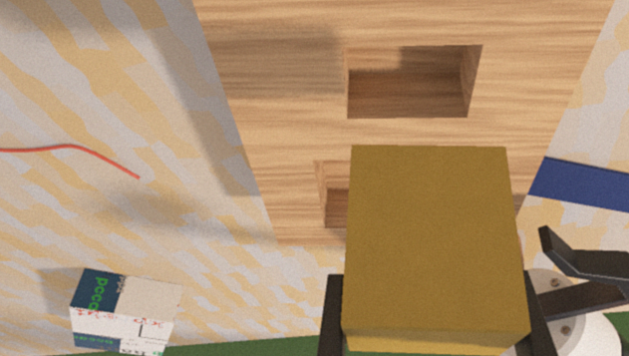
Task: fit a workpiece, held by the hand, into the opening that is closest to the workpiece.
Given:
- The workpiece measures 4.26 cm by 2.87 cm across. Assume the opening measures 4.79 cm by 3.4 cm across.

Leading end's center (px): [423, 171]
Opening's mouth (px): [409, 84]
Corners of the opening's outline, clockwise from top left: [341, 46], [483, 44], [467, 117], [346, 119]
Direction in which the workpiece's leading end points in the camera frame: [0.04, -0.88, 0.48]
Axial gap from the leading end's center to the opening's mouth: 44 mm
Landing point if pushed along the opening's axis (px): [415, 76]
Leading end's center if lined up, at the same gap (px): [416, 179]
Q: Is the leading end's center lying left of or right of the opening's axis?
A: Right
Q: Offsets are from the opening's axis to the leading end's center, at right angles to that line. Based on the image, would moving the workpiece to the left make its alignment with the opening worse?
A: No
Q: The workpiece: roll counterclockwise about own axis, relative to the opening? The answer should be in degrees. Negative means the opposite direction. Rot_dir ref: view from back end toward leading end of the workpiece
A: 0
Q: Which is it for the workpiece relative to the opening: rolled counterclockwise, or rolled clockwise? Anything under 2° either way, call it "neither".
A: neither
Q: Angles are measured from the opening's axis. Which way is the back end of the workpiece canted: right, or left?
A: It's canted left.
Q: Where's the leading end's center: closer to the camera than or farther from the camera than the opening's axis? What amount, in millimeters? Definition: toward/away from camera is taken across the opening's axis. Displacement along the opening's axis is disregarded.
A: Closer, 4 mm
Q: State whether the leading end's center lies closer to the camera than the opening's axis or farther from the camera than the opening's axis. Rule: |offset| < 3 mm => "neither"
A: Closer
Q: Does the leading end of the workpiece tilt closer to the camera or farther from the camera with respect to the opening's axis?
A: Closer
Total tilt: 7°
